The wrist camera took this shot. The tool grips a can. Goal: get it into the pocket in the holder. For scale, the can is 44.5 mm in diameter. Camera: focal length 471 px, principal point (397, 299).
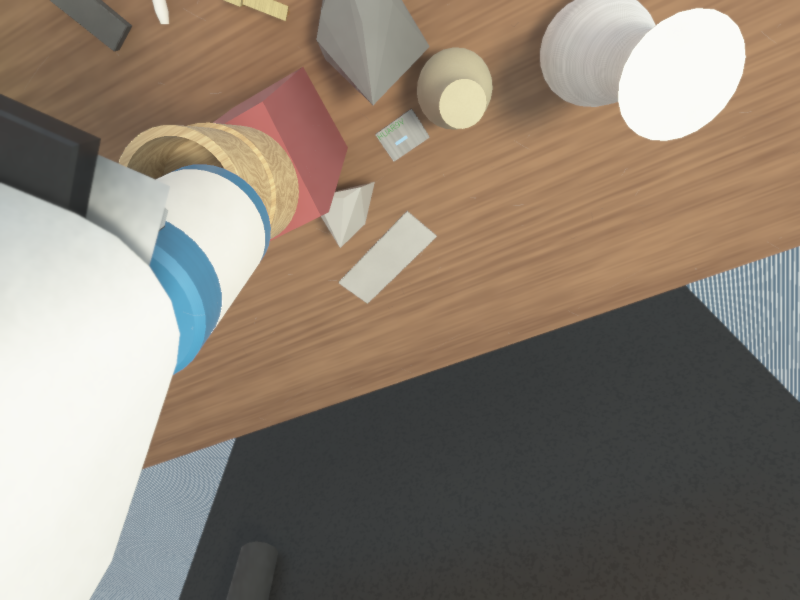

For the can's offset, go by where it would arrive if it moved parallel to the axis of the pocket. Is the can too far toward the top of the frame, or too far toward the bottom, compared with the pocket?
Too far toward the bottom
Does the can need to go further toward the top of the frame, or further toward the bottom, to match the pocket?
Further toward the top
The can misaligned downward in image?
Yes
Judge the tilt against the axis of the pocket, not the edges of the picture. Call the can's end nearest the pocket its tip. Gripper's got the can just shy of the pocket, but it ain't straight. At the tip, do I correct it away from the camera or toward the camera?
Toward
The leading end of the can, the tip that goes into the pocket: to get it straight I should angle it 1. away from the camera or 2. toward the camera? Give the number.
2
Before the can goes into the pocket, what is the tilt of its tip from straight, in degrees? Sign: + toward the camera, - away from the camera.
-5.2°
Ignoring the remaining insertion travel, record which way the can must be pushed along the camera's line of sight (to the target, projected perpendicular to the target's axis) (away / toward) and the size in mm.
Away, 13 mm
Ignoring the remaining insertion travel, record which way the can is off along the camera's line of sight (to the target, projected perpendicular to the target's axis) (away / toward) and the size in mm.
Toward, 13 mm
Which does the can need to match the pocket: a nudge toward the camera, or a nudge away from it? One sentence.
It needs a nudge away from the camera.
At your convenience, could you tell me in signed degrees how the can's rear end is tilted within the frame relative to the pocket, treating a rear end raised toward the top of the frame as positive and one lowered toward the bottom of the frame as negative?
-10.4°
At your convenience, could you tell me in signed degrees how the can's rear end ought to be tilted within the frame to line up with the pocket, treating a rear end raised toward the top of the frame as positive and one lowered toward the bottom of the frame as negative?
+10.4°
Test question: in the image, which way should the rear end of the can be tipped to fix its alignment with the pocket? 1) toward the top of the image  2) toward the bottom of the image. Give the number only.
1
